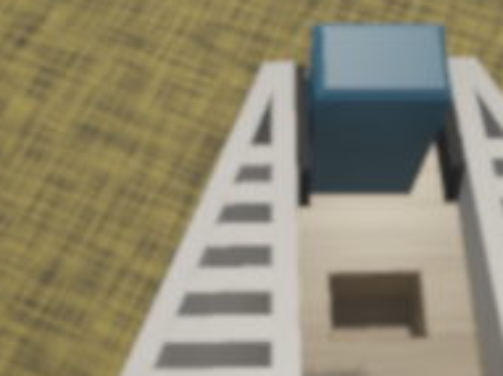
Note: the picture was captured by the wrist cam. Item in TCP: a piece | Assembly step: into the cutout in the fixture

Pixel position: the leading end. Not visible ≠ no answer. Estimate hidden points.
(354, 165)

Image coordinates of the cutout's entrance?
(376, 304)

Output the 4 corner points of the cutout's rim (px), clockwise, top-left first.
(329, 274), (419, 272), (426, 336), (332, 338)

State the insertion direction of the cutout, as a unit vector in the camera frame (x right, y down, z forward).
[0.03, 0.53, 0.85]

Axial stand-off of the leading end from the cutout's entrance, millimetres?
44.1 mm

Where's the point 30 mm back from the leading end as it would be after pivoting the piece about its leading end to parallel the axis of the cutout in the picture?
(366, 46)

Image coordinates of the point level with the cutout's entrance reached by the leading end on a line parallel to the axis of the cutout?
(343, 270)

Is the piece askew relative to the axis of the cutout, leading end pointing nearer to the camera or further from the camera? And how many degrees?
Further, 2 degrees

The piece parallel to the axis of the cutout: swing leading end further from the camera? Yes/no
No

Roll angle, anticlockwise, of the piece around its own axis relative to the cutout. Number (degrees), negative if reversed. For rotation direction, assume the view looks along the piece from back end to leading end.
0

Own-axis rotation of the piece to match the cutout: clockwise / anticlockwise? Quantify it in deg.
0 degrees

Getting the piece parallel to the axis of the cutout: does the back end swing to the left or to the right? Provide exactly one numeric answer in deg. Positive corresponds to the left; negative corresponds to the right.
4

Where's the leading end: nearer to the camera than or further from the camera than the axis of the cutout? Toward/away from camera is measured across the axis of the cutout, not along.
Further

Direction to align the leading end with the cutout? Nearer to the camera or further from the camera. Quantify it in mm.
Nearer, 5.1 mm

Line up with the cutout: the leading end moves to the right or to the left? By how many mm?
Right, 6.8 mm

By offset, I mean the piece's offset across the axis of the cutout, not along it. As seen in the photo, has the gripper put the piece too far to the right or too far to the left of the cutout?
It has put it too far to the left.

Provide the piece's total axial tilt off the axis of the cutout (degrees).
4 degrees

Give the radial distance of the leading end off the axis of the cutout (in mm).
8.5 mm
